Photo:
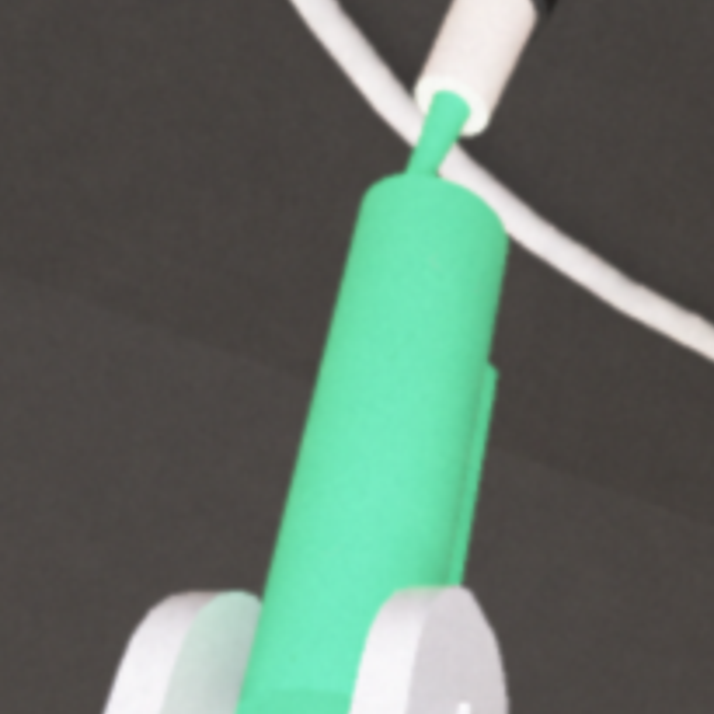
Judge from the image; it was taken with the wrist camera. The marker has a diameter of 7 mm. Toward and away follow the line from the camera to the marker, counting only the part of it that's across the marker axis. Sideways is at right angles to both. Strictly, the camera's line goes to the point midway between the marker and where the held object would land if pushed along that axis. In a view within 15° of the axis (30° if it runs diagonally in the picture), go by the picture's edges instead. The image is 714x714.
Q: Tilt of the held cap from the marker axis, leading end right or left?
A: left
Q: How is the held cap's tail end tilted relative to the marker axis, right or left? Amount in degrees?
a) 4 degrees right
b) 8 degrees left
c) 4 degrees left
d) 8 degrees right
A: d
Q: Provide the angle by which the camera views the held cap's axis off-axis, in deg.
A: 46 degrees
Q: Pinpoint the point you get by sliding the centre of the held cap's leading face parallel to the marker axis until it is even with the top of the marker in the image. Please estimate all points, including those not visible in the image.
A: [455, 180]
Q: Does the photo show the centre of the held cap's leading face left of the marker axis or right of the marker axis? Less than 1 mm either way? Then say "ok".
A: right
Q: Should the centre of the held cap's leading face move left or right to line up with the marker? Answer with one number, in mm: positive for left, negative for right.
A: +3
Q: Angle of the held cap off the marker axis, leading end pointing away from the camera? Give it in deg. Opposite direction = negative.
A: +5
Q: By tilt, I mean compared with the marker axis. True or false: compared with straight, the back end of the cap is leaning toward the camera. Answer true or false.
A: true
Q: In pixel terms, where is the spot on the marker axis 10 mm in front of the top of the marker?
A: [380, 261]
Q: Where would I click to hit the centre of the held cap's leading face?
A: [435, 226]
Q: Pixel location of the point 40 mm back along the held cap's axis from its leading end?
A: [350, 629]
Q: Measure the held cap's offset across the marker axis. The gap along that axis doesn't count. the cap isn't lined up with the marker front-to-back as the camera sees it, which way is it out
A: forward, toward the camera
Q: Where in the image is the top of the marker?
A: [418, 178]
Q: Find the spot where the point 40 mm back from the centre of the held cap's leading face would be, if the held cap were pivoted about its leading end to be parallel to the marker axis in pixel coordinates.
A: [261, 626]
